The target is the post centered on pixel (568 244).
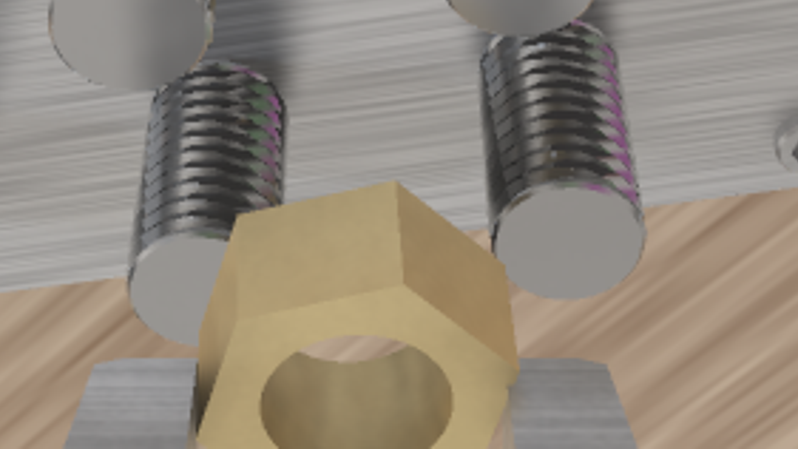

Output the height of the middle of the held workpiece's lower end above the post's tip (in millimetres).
8.8 mm
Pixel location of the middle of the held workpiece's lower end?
(350, 295)
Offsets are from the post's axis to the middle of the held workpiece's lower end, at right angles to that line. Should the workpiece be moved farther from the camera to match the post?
Yes
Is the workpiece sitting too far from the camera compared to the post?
No
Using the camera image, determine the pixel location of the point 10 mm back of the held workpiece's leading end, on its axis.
(356, 403)
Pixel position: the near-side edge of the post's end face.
(567, 184)
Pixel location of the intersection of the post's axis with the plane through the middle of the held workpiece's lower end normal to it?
(578, 330)
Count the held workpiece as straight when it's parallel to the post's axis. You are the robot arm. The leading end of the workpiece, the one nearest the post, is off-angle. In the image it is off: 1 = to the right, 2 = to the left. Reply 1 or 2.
2
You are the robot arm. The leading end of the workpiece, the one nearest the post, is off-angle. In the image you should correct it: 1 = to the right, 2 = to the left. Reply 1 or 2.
1
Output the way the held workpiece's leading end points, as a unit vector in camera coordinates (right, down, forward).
[-0.04, -0.48, 0.87]
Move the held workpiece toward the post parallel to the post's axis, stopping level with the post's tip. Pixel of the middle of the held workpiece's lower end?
(351, 210)
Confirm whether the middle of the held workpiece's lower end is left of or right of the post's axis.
left
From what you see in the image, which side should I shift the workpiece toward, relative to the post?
The right
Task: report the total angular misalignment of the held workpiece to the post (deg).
2.9°
